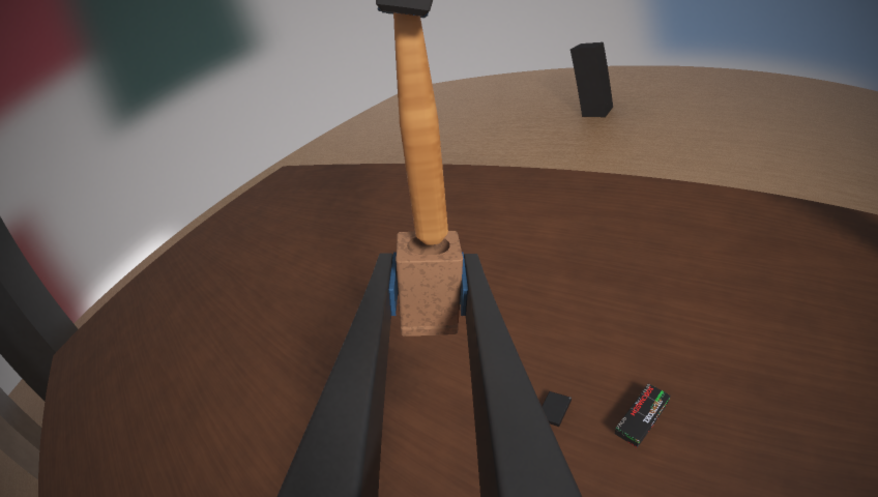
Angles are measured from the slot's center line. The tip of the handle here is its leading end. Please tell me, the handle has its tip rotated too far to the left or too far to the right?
Too far to the right.
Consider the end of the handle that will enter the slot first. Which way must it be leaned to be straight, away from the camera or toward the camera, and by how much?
Toward the camera, 5°
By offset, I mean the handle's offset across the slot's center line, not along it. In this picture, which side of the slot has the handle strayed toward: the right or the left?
It has strayed toward the right.
